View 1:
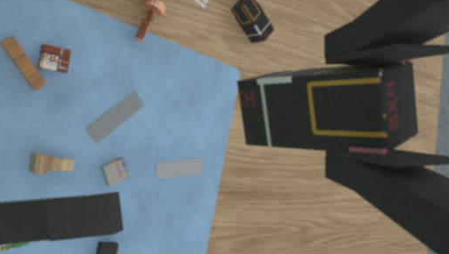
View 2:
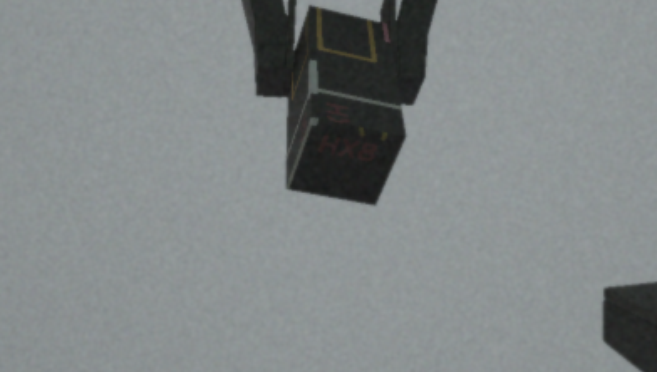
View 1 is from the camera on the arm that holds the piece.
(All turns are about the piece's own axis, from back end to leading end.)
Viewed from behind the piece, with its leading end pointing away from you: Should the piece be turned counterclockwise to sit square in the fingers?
No

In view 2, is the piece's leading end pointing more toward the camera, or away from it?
Toward

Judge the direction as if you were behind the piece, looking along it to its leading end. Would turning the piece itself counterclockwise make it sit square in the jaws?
No

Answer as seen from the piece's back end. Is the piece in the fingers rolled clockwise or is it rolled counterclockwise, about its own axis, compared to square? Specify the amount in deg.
Counterclockwise, 11 deg

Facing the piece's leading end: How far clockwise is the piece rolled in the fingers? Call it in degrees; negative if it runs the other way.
11
